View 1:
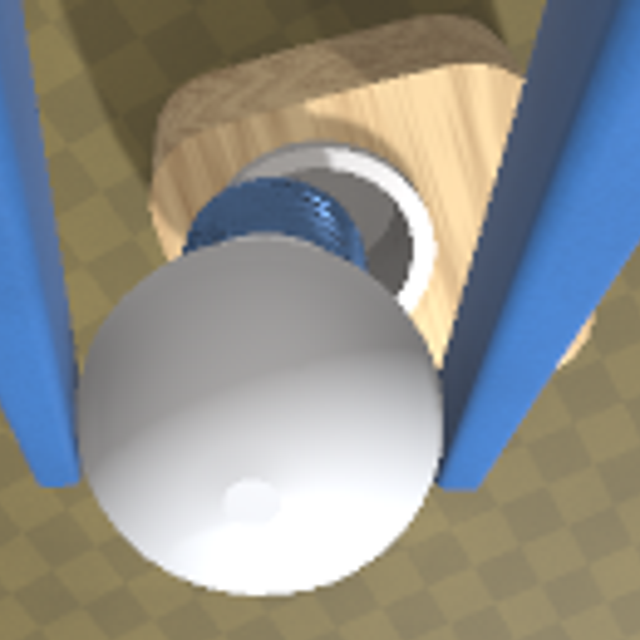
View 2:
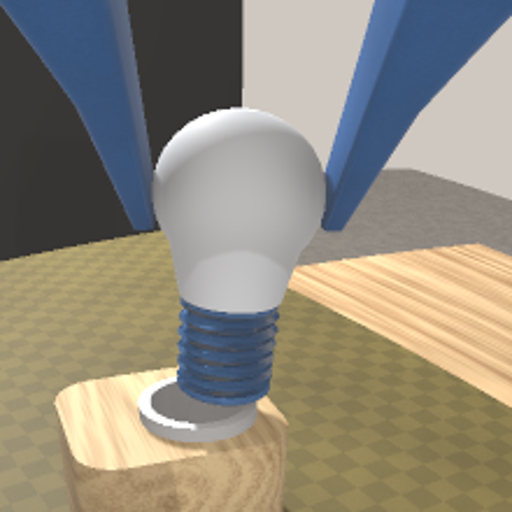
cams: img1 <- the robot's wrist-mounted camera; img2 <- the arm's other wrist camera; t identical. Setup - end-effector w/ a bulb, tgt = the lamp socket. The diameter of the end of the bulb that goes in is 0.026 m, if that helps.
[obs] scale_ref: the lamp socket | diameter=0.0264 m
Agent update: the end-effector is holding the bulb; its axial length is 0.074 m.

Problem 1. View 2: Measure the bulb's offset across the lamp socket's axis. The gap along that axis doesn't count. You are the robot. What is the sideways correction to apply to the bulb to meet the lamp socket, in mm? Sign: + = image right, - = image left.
-6.9 mm

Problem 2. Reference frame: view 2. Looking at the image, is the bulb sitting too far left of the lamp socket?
No

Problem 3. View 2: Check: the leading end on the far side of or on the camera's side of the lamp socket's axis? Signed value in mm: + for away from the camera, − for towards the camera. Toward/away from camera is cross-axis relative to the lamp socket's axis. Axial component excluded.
-1.0

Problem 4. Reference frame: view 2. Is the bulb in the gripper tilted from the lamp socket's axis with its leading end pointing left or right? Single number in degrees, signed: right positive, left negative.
-3.8

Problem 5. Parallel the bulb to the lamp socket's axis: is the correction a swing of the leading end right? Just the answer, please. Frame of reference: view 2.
Yes
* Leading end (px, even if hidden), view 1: (274, 256)
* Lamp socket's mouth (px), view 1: (321, 251)
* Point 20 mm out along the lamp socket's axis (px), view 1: (330, 302)
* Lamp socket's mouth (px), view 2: (197, 399)
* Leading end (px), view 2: (223, 385)
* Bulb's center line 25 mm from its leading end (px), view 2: (230, 298)
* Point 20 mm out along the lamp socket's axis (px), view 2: (197, 332)
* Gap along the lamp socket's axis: 4.9 mm
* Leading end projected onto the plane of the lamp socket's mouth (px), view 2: (223, 401)
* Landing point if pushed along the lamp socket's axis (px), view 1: (273, 244)
